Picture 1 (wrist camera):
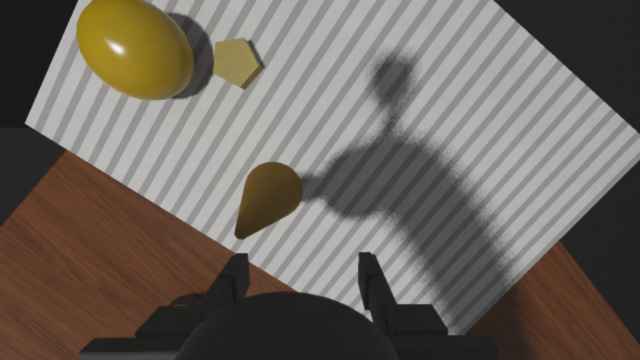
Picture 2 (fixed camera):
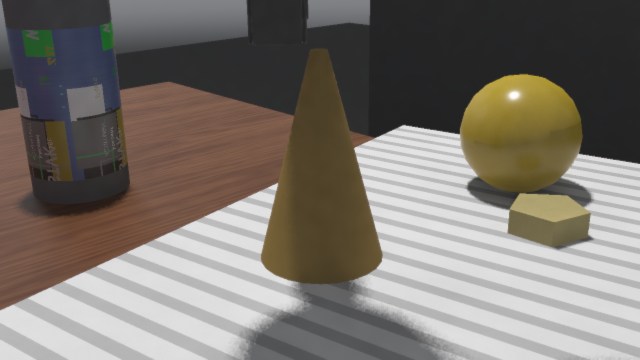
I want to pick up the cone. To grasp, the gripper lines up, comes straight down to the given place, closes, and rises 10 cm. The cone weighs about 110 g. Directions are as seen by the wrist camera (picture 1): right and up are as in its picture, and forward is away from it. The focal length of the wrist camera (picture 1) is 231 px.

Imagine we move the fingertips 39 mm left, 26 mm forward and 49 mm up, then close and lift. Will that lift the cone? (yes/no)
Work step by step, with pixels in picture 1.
Open fingertips: (204, 181) and (295, 181)
Their height above the table: 84 mm
Way in: clear.
Between the pads: nothing. They close 10 mm to the side of it.
Answer: no
